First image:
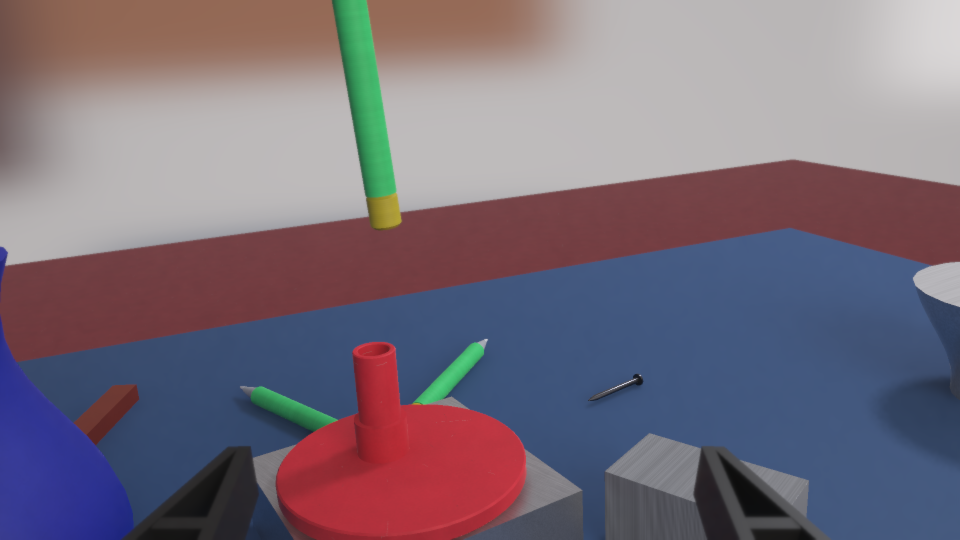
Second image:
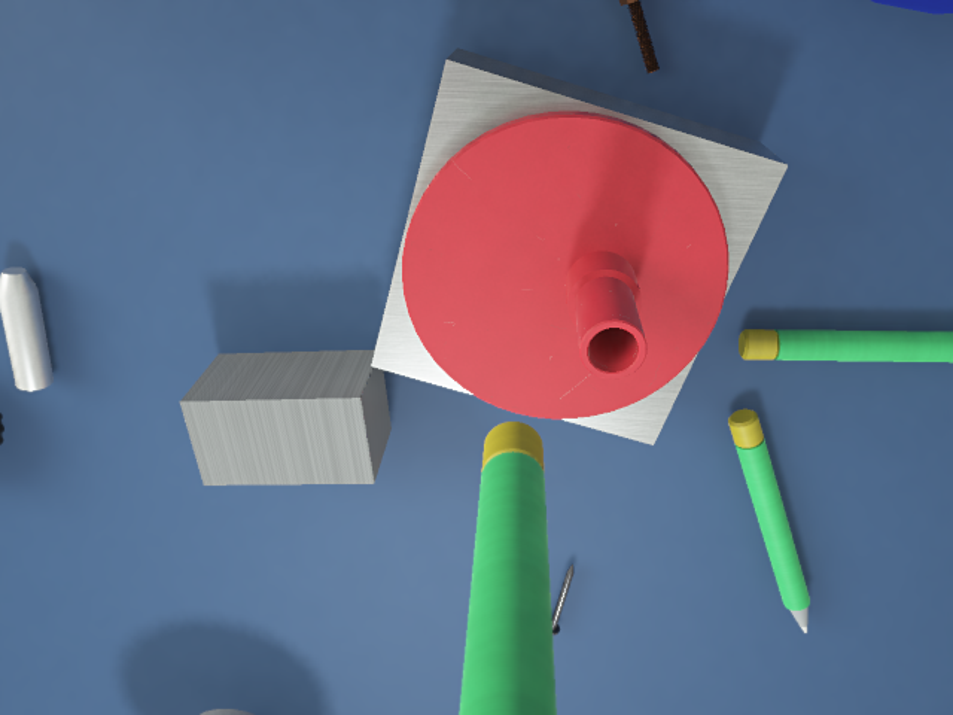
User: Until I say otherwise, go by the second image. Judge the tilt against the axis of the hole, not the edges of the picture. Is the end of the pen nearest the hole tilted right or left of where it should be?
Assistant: left

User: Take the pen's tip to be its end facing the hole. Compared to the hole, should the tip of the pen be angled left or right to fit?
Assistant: Right.

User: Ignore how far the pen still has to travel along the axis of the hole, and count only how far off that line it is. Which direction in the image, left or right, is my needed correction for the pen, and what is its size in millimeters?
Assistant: Right, 21.2 mm

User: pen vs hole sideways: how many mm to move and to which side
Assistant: 21.2 mm, right

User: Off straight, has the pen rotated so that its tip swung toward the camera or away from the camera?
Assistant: Away from the camera

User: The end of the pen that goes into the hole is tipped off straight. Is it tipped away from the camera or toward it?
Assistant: away

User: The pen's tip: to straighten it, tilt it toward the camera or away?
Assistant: Toward, by 4.5°.

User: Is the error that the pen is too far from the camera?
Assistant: No
